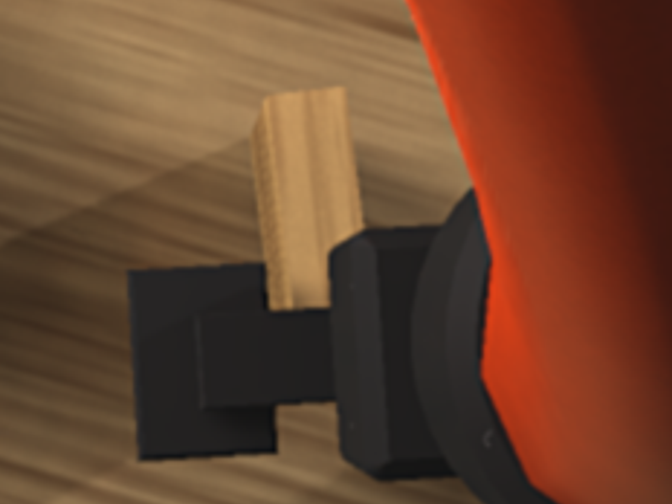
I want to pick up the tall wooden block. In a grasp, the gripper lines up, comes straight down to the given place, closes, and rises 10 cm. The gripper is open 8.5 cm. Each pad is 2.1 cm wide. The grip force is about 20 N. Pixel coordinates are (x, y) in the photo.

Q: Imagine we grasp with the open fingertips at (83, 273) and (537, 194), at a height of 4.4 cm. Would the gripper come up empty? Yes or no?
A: No
